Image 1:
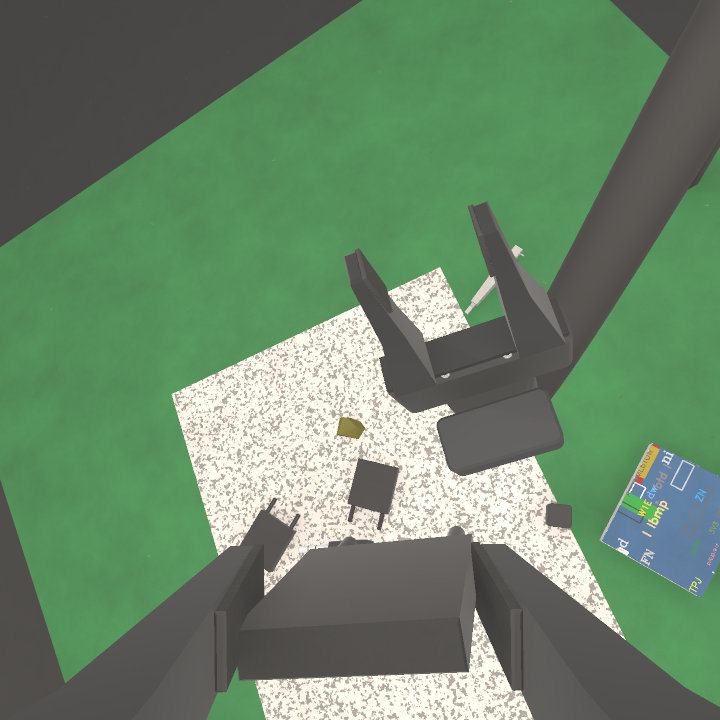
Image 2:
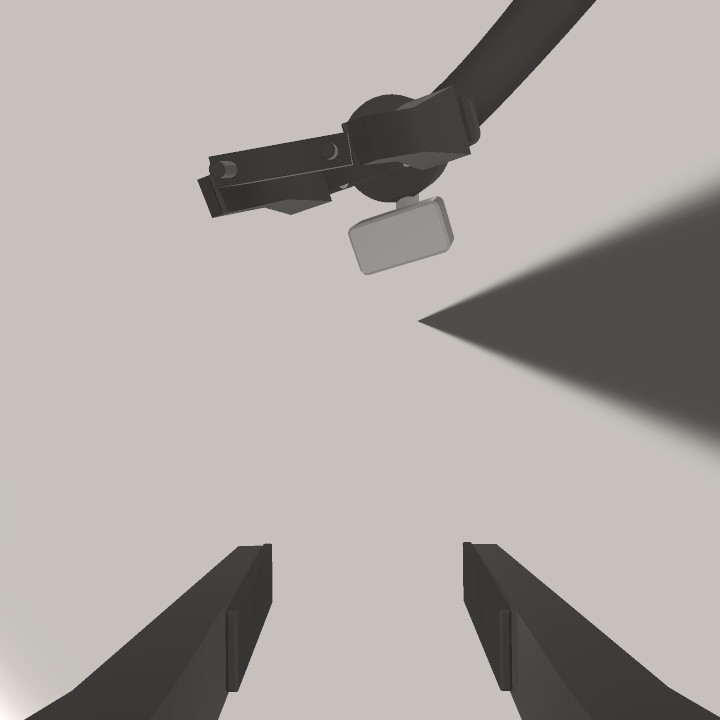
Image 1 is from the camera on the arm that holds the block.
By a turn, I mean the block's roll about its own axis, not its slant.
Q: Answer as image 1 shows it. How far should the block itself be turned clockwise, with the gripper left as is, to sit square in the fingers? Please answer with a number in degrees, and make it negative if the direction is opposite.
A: 9

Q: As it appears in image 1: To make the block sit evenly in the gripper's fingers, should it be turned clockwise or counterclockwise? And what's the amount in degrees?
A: clockwise, 9°

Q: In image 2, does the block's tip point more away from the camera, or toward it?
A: toward
